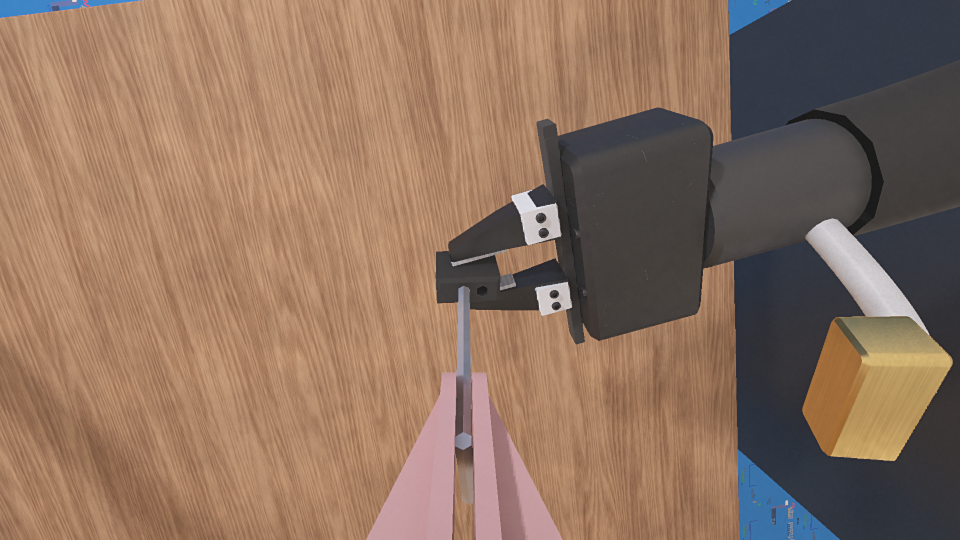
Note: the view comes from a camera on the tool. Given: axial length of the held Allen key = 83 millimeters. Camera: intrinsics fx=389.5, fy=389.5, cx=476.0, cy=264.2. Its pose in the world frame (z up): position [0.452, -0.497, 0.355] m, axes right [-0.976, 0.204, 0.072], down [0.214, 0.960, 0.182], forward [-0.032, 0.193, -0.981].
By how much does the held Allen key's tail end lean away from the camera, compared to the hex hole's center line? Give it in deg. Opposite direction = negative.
1

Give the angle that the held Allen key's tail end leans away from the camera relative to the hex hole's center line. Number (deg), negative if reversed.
1

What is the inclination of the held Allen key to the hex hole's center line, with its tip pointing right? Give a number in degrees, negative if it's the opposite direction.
4

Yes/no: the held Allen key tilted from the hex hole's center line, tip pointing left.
No

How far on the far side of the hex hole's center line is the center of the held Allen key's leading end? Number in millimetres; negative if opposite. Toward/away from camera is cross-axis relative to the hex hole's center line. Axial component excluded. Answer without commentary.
-3.3

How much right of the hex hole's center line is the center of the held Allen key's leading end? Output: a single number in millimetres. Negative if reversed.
-8.8

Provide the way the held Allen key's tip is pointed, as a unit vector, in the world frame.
[-0.11, -0.35, -0.93]

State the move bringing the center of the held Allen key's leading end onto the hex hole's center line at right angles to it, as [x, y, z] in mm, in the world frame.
[-8.6, 3.7, -0.9]

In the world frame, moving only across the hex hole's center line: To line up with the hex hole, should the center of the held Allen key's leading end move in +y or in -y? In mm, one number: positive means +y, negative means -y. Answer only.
3.7

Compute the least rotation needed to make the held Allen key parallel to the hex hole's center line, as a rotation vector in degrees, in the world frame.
[1, -4, 1]

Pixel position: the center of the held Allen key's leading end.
[464, 290]

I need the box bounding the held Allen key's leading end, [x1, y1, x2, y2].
[458, 285, 469, 294]

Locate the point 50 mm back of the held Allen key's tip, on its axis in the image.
[463, 370]

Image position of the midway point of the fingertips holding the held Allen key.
[464, 378]

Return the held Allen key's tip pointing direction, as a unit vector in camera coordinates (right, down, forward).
[-0.03, -0.53, 0.85]

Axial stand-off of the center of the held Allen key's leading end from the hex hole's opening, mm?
1.9 mm

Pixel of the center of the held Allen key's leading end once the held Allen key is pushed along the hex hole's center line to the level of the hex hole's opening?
[463, 288]
